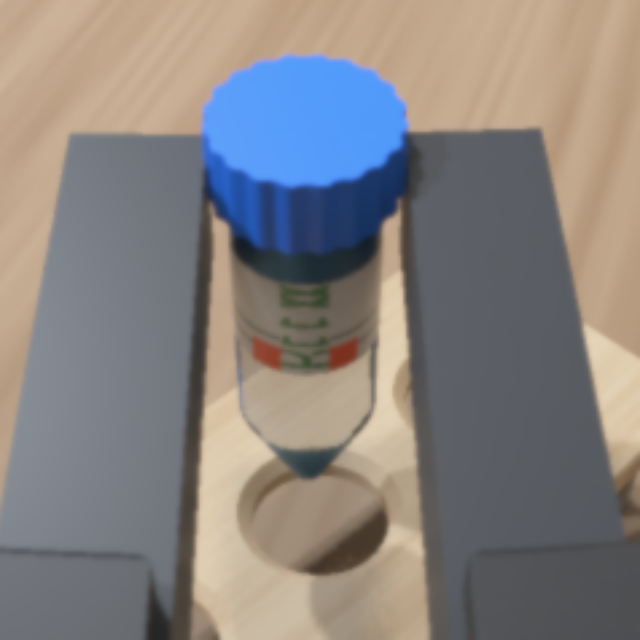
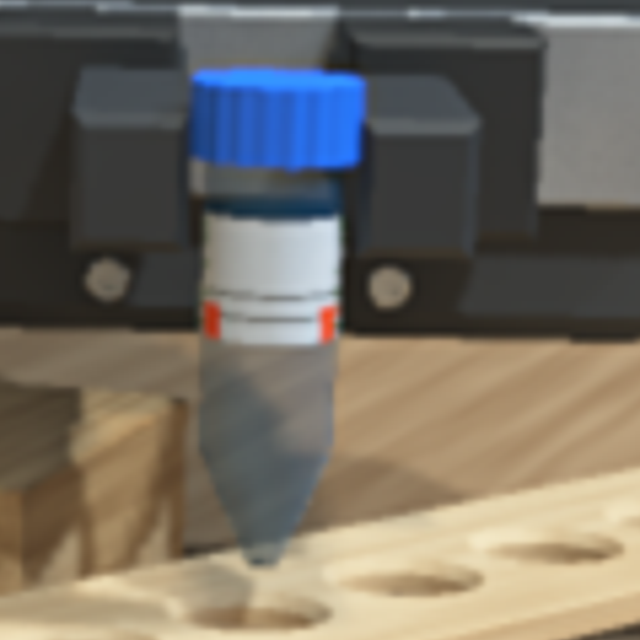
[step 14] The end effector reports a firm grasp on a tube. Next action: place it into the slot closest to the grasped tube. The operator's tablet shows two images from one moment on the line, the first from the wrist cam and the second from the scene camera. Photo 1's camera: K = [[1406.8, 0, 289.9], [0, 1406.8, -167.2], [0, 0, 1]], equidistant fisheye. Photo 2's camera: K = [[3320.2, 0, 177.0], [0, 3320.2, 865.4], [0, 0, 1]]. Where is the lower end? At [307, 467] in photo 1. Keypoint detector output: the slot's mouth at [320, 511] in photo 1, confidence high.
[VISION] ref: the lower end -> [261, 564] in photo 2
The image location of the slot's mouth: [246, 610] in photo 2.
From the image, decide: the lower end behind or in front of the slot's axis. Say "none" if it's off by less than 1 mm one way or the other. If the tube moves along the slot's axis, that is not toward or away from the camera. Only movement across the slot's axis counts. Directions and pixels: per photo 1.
Behind
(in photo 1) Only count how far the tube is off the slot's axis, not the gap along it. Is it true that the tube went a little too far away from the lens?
Yes
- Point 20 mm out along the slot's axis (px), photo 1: [320, 395]
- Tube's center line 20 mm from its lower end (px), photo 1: [306, 344]
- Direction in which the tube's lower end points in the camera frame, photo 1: [0.01, 0.88, 0.48]
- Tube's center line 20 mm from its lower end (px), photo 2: [268, 367]
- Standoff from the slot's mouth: 5.3 mm
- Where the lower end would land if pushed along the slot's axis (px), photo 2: [259, 615]
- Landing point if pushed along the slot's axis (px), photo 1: [308, 496]
